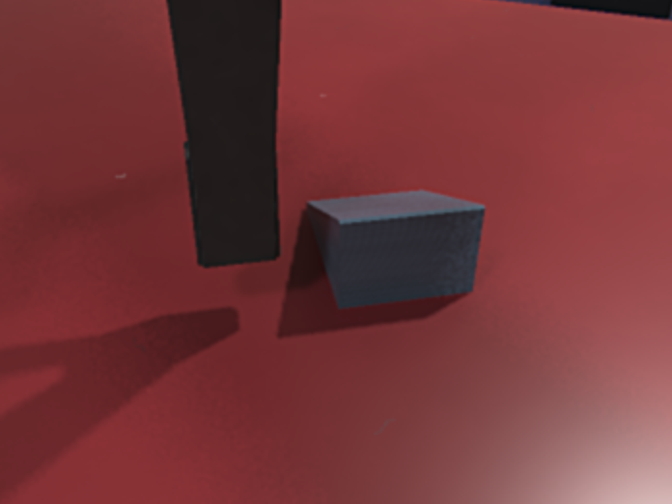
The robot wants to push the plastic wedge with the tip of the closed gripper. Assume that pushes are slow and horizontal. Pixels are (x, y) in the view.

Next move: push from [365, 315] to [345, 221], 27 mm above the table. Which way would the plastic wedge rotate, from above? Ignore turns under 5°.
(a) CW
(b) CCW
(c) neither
a
